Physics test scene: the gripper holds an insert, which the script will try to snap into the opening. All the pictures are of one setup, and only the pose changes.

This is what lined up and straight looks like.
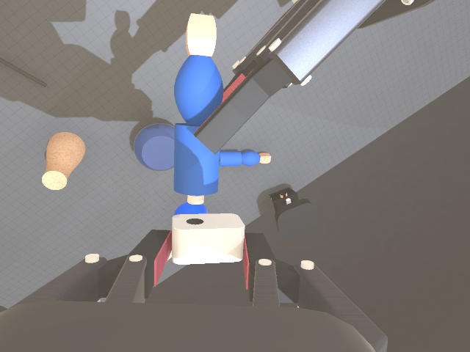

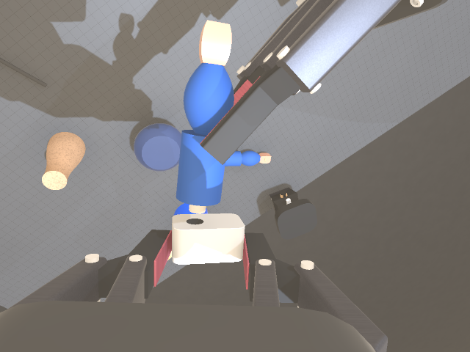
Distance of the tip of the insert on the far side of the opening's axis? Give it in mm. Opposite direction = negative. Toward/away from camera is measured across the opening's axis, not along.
-2.5
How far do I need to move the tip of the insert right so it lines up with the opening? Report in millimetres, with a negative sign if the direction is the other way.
-0.8
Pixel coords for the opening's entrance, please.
[195, 221]
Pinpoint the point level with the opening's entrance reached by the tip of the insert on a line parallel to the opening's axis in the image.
[196, 223]
